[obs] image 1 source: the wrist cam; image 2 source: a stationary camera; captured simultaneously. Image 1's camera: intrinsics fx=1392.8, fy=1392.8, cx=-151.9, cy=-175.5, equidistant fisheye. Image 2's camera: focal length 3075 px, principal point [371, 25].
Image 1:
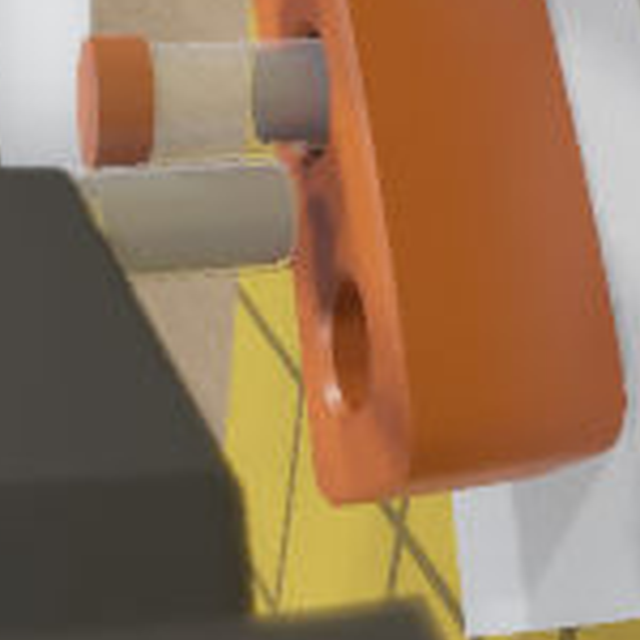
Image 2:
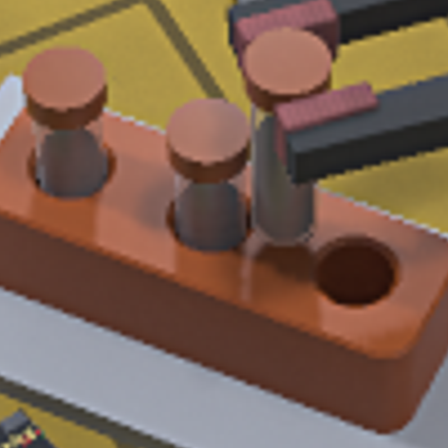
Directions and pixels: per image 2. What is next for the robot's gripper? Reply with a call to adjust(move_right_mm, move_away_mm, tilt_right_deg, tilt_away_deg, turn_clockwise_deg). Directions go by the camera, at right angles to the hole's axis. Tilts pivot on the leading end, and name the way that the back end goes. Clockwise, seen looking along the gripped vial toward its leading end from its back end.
adjust(14.4, -8.4, -1, 0, 0)
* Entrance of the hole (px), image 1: [342, 346]
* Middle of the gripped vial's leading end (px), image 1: [287, 212]
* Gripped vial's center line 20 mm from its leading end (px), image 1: [123, 225]
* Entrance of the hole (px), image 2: [355, 271]
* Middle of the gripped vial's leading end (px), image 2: [284, 222]
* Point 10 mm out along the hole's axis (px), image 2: [355, 241]
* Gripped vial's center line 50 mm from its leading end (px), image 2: [287, 61]
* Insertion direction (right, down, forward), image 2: [-0.02, 0.67, 0.75]
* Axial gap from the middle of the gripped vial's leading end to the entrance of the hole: 0.5 cm
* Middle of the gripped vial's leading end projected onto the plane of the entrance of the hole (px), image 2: [284, 238]
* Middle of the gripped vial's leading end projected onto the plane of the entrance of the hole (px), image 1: [328, 209]
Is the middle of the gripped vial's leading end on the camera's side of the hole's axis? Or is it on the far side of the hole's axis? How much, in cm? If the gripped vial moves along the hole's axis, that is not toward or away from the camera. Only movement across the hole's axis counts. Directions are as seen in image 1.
Far side, 0.2 cm
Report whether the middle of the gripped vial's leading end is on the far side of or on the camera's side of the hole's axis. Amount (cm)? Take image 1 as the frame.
Far side, 0.2 cm
